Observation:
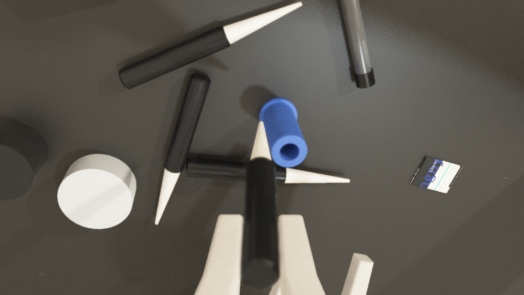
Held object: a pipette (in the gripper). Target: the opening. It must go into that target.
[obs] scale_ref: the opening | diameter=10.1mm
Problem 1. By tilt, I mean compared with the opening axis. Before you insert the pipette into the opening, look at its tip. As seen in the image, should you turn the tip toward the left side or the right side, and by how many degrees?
The left side, 6 degrees
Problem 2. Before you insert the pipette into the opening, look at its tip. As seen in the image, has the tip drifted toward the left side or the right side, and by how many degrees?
The right side, 6 degrees
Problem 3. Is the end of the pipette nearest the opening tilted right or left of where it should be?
right
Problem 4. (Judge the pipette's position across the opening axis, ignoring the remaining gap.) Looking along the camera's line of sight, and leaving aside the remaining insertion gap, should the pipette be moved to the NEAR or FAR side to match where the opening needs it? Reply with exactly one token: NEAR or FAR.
FAR
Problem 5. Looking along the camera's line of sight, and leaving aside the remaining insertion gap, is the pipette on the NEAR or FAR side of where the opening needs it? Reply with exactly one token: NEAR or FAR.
NEAR
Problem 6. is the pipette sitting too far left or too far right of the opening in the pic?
too far left
